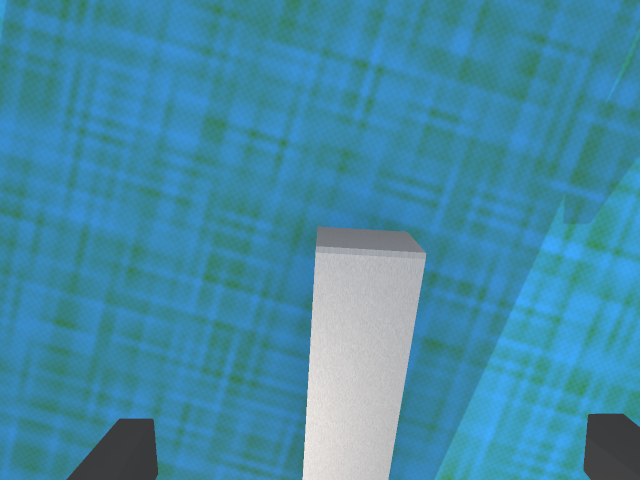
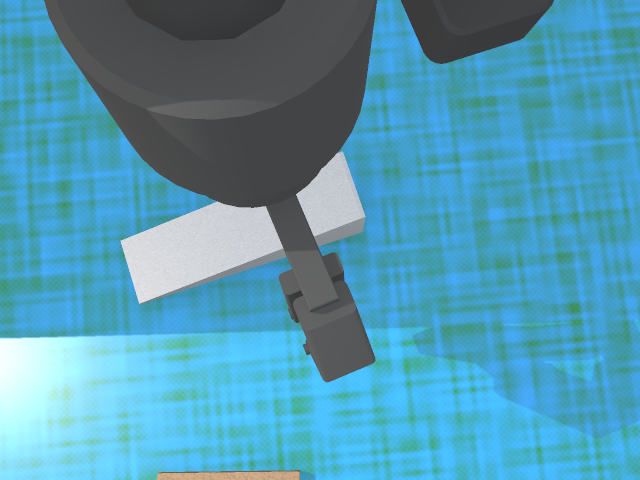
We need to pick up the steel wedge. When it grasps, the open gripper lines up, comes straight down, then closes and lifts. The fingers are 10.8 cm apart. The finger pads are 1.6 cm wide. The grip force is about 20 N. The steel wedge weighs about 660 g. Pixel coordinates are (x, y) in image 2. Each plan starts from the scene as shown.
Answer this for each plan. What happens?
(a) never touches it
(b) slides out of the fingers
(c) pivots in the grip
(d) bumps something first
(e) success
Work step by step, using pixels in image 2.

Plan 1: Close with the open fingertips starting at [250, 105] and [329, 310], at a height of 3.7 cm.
Way in: clear.
Between the pads: nothing. They close 0.6 cm short of it.
Answer: a

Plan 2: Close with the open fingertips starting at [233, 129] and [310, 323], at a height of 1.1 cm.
Way in: clear.
The fingers overlap it by 1.7 cm from their tips.
Width at the pads: 3.4 cm
Once gripped, the pads press on it head-on.
Weight: about 660 g
Center of mass: [272, 221], 0.1 cm horizontally from the middle of where it's gripped
The pads can hold that.
Answer: e

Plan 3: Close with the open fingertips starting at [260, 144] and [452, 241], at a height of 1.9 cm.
Way in: clear.
The fingers overlap it by 1.9 cm from their tips.
They meet a corner or a slope.
That's too steep for friction to hold.
Answer: b

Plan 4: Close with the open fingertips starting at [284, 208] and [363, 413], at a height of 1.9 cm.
Way in: a finger hits the steel wedge at [298, 196].
Answer: d

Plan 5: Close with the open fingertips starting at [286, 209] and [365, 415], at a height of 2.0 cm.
Way in: a finger hits the steel wedge at [300, 198].
Answer: d
